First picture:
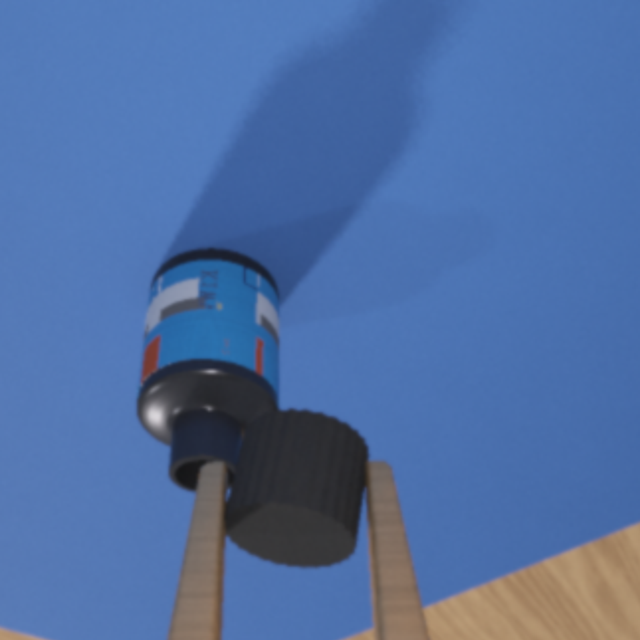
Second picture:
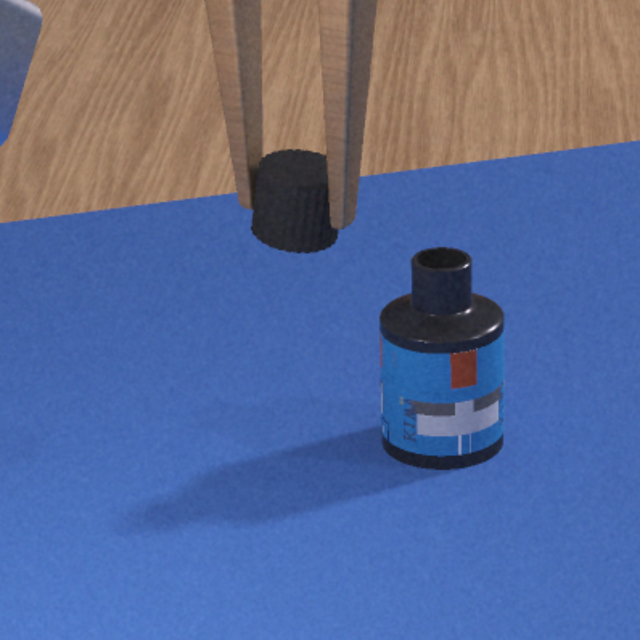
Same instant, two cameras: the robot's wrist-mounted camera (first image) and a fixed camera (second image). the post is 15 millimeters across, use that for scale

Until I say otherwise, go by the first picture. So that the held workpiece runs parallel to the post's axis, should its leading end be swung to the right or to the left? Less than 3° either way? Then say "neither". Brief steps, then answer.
Leading end at (306, 446)
10 mm back along its center line: (296, 498)
If it were straight, that would be at (307, 499)
The difference has a component of 11.0 px to the left
At about 6.31 px/mm, that's 11.0 / 6.31 = 1.7 mm
Its rear end leans asin(1.7 / 10) = 10° that way, so its leading end points to the right
Answer: left
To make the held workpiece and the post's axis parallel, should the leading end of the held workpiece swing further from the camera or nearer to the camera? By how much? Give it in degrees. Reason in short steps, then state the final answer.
Leading end at (306, 446)
10 mm back along its center line: (296, 498)
If it were straight, that would be at (307, 499)
The difference has a component of 0.7 px further from the camera
At about 3.23 px/mm, that's 0.7 / 3.23 = 0.2 mm
Its rear end leans asin(0.2 / 10) = 1° that way, so its leading end points nearer to the camera
Answer: 1° further
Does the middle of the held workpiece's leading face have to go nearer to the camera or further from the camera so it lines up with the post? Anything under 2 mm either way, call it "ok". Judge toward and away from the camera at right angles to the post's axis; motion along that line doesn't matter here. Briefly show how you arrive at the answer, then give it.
The first picture: leading end at (306, 446), post at (204, 476)
The second picture: leading end at (294, 232), post at (441, 258)
Let g be the gap along the axis, d the offset away from the first picture's camera, and s the offset to the right in the first picture
s ≈ 18.6 mm
In the first picture it looks -5.8 mm out along the axis: 0.85 g + 0.53 d - 0.03 s = -5.8
In the second picture it looks -35.1 mm across the axis (right is positive): 0.56 d - 0.83 s = -35.1
Solving: g = 15.7 mm, d = -35.1 mm
Answer: further
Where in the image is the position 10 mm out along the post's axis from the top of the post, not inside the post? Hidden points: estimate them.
(201, 518)
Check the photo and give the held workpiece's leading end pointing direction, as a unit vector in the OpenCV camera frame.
[0.17, -0.83, 0.53]
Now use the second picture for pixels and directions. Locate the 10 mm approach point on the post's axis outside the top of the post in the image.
(441, 221)
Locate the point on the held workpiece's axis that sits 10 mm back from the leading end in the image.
(299, 195)
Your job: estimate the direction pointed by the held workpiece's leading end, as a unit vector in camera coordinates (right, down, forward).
[-0.10, 0.84, 0.53]
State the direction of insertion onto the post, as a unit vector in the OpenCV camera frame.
[0.05, 0.89, 0.45]
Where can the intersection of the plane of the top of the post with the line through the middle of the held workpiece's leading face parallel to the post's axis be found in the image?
(296, 291)
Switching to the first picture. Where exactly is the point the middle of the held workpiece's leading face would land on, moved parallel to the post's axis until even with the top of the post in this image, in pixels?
(304, 372)
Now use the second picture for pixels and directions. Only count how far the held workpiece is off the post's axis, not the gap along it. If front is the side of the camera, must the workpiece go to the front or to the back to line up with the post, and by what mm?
To the back, 17.5 mm.
